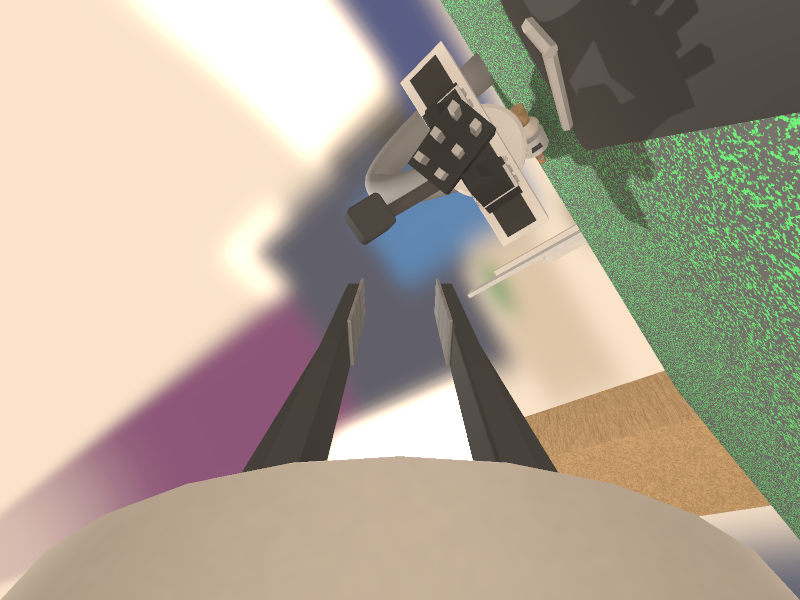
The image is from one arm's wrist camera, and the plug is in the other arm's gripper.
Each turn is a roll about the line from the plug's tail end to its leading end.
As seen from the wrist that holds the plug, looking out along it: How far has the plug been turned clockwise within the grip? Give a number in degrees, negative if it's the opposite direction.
17
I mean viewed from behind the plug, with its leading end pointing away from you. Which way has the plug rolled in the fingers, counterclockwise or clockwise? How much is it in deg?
17° clockwise
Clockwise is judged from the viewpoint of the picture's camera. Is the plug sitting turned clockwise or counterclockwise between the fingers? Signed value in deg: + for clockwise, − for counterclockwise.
-17
